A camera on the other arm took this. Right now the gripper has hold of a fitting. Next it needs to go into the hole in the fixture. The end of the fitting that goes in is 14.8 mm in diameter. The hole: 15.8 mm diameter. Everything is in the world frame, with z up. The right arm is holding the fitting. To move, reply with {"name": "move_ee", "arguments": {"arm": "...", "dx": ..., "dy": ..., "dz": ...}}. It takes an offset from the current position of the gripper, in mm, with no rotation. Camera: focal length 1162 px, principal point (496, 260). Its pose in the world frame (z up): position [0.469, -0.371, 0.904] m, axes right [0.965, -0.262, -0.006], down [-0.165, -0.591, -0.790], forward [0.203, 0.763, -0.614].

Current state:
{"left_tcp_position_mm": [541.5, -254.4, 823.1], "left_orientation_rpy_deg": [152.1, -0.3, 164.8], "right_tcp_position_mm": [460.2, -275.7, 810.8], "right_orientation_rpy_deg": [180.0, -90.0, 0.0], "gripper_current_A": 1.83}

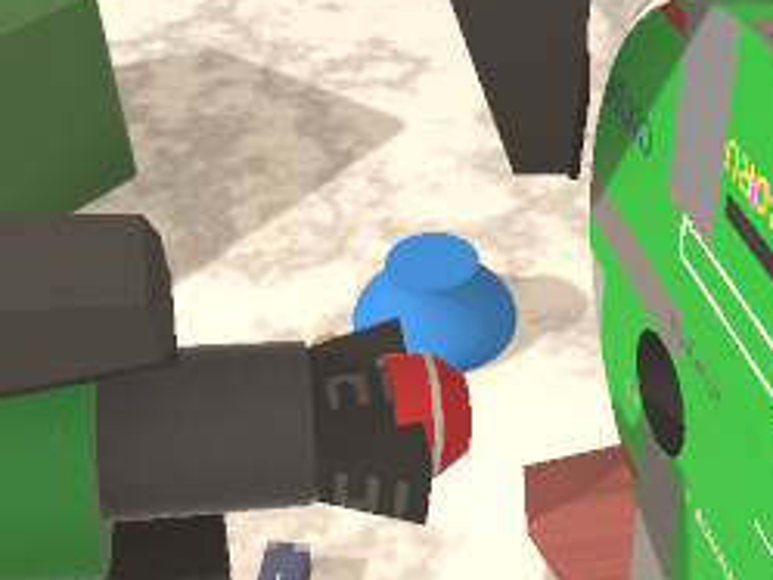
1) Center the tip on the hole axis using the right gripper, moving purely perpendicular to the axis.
{"name": "move_ee", "arguments": {"arm": "right", "dx": 0.0, "dy": -3.4, "dz": 0.3}}
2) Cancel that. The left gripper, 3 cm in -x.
{"name": "move_ee", "arguments": {"arm": "left", "dx": -30.0, "dy": 0.0, "dz": 0.0}}
